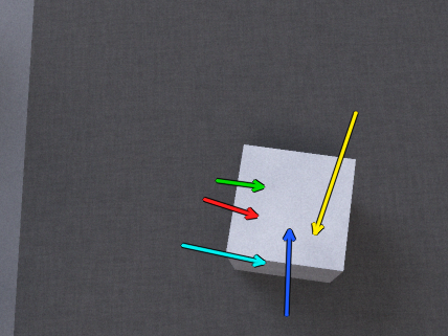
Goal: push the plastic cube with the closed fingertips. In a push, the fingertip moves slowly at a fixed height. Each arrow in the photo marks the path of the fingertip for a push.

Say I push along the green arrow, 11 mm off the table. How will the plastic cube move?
It slides, and turns clockwise by about 10° (seen from above).
